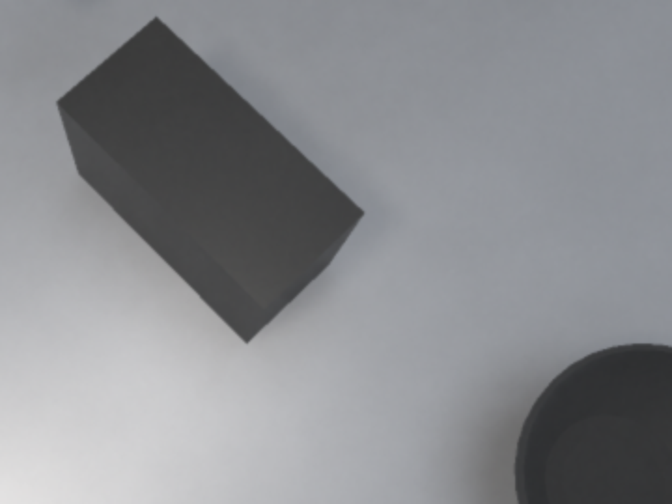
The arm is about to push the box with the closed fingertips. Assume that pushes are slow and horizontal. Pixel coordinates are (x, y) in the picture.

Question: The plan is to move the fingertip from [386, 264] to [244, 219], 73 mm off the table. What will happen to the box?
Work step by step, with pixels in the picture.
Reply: In the picture, it goes mostly left.
The center of mass is at [204, 191]. Projected to the push's height, it's at [207, 166].
The push's line passes below the center of mass.
Pushing left, below the center of mass, turns it clockwise.
Answer: It slides, and turns clockwise by about 15° (seen from above).
